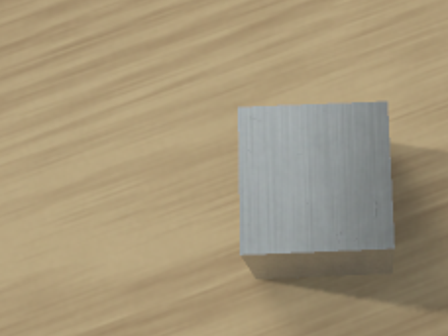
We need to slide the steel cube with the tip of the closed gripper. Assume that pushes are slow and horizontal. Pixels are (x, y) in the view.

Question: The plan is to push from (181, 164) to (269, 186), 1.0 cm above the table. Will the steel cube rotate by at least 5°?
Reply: No.
